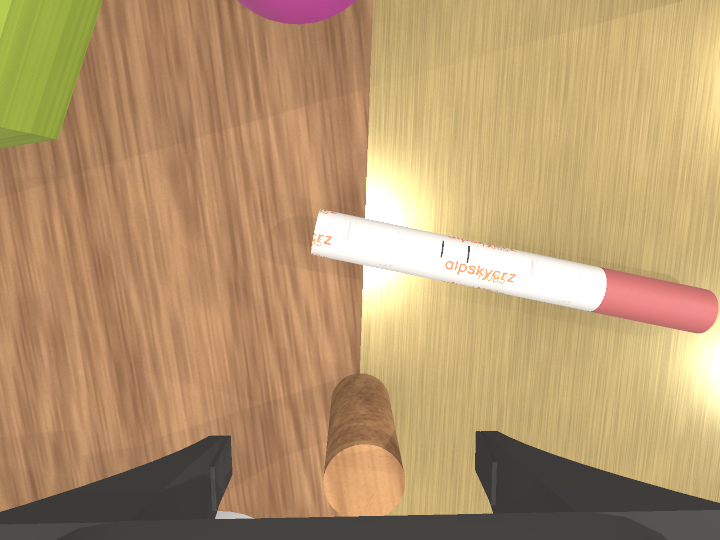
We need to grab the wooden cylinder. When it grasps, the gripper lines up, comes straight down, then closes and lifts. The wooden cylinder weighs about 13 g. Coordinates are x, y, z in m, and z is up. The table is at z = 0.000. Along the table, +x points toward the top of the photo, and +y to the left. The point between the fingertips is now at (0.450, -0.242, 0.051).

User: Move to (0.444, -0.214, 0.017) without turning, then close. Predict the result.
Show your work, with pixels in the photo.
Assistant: Open fingertips: (173, 420) and (368, 417)
Their height above the table: 0.017 m
Way in: a finger hits the wooden cylinder at (377, 496).
Answer: A finger hits the wooden cylinder on the way in.

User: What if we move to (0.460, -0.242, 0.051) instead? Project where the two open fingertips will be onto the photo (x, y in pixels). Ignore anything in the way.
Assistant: (230, 419) and (476, 415)

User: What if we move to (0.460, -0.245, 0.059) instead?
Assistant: (232, 433) and (493, 429)

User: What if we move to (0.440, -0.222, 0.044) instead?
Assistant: (166, 475) and (397, 471)

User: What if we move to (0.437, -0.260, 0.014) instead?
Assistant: (307, 435) and (496, 432)

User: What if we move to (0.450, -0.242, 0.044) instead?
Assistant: (237, 442) and (469, 438)

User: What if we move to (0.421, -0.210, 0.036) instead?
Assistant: (140, 518) and (356, 514)

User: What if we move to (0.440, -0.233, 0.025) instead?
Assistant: (223, 441) and (426, 438)

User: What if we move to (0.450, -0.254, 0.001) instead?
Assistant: (295, 386) and (473, 384)
